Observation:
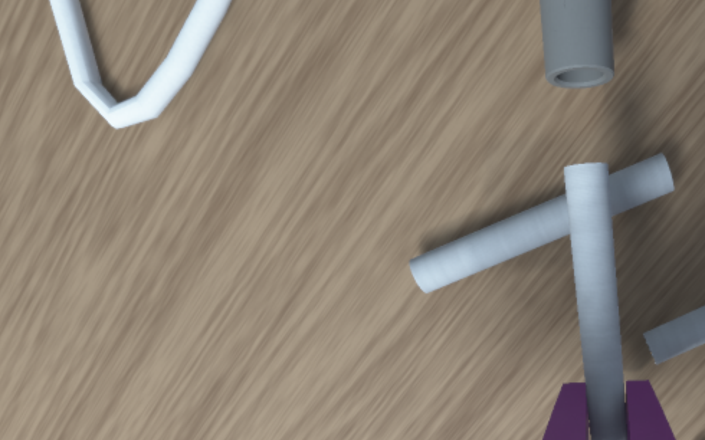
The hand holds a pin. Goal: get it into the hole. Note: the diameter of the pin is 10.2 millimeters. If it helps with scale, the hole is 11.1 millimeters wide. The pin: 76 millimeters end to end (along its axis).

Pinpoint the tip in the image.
(585, 166)
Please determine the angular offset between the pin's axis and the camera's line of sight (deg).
84 deg
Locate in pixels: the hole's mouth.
(580, 78)
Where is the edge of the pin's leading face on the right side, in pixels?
(607, 164)
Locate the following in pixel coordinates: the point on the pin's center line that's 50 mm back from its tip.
(603, 375)
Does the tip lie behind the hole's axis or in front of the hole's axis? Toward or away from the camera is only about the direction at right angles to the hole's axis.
in front
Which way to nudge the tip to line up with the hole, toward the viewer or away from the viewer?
away
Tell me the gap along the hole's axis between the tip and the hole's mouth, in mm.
20.3 mm
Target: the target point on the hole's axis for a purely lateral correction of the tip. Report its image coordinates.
(586, 172)
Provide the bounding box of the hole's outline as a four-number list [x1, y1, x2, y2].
[556, 70, 603, 85]
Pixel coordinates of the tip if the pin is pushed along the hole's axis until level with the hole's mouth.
(579, 64)
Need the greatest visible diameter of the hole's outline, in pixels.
47 px
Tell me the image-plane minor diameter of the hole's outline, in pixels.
15 px
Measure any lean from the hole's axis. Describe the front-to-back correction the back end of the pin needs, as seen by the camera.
Leaning toward the camera
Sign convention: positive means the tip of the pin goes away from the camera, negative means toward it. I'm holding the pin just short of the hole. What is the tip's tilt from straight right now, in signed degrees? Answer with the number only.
-3
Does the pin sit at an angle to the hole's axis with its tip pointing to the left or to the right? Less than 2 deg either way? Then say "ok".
ok
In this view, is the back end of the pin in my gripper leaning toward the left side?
No
